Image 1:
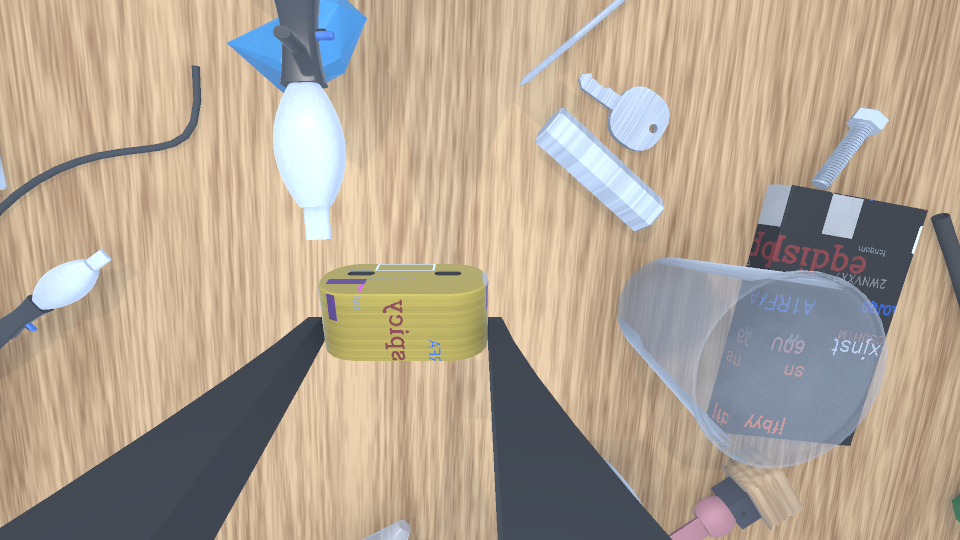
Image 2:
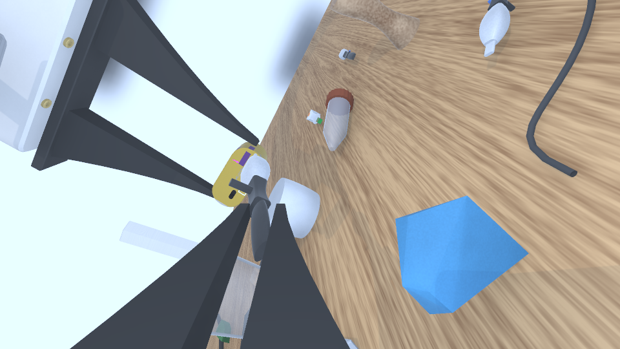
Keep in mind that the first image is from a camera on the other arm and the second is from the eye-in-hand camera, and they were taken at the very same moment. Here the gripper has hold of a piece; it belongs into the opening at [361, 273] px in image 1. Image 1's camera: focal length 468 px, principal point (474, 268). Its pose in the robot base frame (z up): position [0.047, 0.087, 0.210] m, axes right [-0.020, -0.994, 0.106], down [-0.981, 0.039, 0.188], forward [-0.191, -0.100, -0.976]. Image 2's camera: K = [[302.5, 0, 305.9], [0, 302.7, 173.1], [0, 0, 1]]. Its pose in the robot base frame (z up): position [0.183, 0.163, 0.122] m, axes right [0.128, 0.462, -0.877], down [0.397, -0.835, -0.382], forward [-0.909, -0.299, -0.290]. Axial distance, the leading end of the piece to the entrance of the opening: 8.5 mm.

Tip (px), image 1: (319, 239)
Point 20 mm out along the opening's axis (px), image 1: (353, 187)
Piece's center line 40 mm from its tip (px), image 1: (301, 50)
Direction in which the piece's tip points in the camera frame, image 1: [0.05, 0.99, 0.14]
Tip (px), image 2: (253, 157)
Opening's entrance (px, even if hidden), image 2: (250, 166)
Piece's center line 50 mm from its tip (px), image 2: (258, 206)
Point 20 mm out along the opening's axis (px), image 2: (241, 179)
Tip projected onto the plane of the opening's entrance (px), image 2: (256, 153)
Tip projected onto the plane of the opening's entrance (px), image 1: (323, 274)

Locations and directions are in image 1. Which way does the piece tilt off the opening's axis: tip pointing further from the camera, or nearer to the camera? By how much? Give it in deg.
Nearer, 14°

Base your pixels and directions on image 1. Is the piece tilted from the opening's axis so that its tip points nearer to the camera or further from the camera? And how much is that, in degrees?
Nearer, 14°

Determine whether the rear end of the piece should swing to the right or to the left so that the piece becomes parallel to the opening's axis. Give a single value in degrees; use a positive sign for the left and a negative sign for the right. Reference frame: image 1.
1

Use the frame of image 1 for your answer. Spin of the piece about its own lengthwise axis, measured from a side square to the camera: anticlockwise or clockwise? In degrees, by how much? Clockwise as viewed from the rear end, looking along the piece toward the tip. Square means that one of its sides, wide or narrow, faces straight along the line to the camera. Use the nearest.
Clockwise, 16°

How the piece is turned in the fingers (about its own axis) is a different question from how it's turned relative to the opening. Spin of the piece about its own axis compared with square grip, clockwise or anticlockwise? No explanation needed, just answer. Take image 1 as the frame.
Clockwise

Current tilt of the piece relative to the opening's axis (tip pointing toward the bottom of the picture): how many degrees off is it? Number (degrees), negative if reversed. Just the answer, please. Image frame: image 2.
-5

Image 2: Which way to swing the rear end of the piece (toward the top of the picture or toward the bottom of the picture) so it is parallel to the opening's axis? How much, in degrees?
Up, 5°
